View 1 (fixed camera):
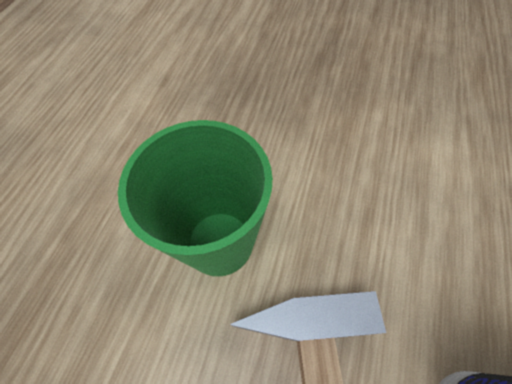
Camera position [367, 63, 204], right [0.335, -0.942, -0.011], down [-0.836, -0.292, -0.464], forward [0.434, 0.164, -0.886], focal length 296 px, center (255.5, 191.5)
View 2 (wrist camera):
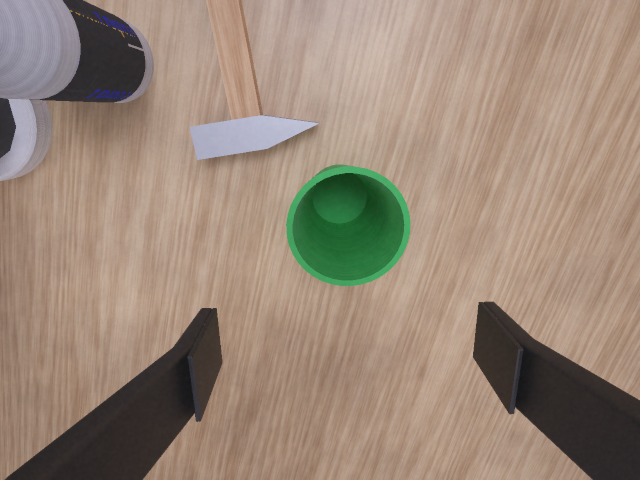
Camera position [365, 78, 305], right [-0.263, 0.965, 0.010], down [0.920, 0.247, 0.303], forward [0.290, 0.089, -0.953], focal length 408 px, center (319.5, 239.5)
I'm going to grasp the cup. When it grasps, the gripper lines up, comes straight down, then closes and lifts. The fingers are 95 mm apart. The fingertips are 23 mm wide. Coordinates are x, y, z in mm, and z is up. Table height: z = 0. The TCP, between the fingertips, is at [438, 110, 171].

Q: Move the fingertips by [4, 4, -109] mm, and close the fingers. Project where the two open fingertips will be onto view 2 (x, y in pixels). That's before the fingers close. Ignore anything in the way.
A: [263, 251] and [414, 248]

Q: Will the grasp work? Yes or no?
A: Yes

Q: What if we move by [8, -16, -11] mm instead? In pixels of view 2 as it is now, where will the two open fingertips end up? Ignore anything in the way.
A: [182, 328] and [420, 323]

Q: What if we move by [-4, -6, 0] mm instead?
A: [205, 321] and [463, 316]

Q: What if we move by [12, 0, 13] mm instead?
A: [204, 385] and [475, 379]

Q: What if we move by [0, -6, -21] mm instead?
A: [216, 306] and [442, 300]

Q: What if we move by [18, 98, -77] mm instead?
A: [408, 330] and [570, 326]

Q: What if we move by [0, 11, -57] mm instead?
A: [266, 281] and [452, 276]

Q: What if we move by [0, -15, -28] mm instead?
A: [199, 294] and [418, 289]

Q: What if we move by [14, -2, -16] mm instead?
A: [217, 342] and [444, 337]
